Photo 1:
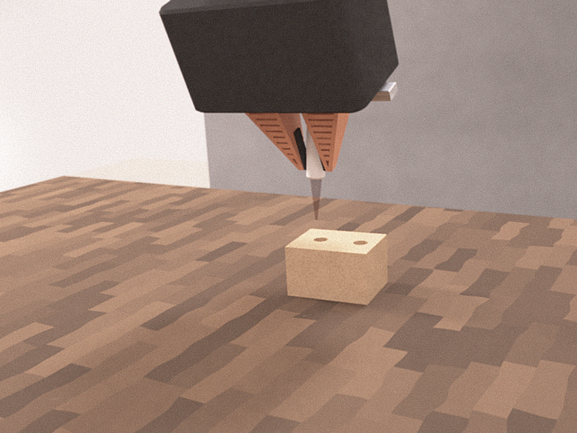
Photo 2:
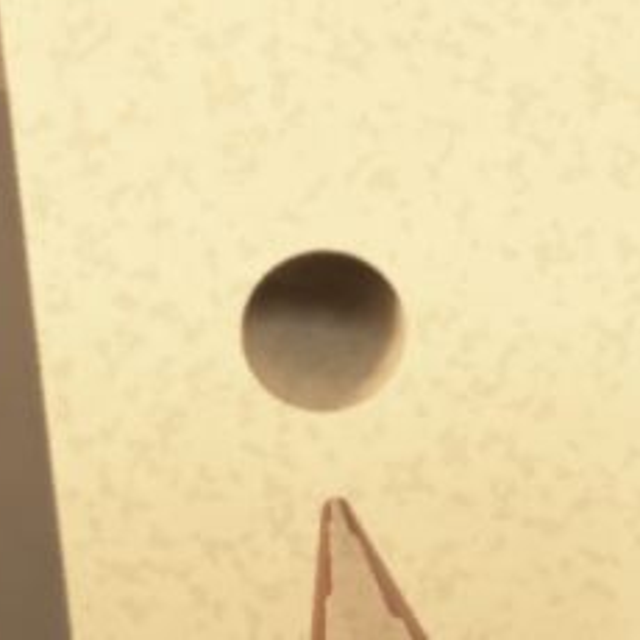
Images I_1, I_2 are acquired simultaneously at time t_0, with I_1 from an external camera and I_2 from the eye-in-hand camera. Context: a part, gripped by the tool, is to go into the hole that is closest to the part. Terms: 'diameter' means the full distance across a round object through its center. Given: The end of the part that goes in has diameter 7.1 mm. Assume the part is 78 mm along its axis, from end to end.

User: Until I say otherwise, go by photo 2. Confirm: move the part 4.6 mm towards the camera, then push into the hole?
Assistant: No. Swing the part's rear end 2° left, pivoting on its tip. Then make that move, and slide it straight in.
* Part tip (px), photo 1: (316, 219)
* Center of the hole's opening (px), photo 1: (320, 239)
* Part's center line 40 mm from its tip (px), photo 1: (315, 154)
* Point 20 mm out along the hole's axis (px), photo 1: (319, 208)
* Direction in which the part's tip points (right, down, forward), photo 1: [0.02, 0.96, 0.27]
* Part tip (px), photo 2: (336, 511)
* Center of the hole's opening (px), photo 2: (323, 331)
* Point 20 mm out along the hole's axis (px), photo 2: (343, 461)
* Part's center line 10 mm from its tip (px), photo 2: (356, 600)
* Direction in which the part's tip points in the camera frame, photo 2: [-0.06, -0.09, 0.99]
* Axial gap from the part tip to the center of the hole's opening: 13.9 mm
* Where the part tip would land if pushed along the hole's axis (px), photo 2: (323, 413)
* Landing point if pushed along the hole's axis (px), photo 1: (317, 241)
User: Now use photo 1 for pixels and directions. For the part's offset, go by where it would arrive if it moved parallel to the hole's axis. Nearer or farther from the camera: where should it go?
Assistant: farther
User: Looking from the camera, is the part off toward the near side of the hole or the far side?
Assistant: Near side
